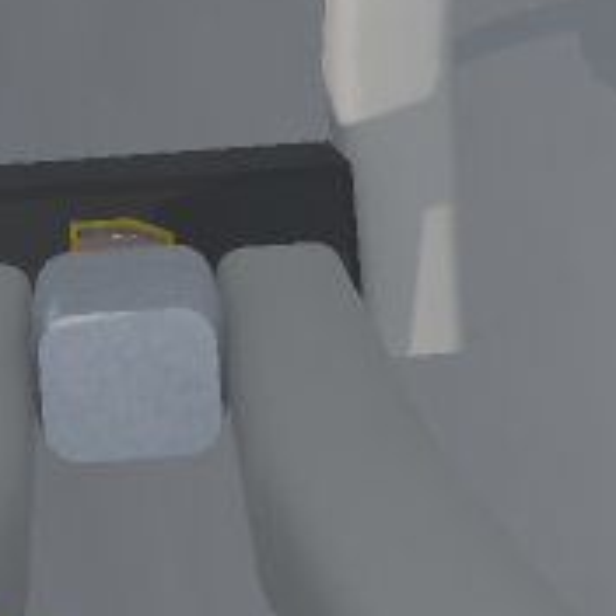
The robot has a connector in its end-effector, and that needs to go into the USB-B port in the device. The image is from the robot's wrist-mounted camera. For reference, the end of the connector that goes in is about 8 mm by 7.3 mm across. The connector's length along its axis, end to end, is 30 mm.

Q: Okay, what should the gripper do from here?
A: It's lined up and straight, so slide it straight in.

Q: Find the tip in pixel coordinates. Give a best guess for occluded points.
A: (124, 284)

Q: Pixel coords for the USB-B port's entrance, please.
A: (124, 274)

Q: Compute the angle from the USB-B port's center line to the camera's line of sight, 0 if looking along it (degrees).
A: 12

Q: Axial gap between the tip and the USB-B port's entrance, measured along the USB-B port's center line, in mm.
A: Hard to tell when looking along the axis: probably 0 to 10 mm. A side view would settle it.

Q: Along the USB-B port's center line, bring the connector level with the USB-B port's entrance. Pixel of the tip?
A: (124, 275)

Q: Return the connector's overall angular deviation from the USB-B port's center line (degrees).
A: 0
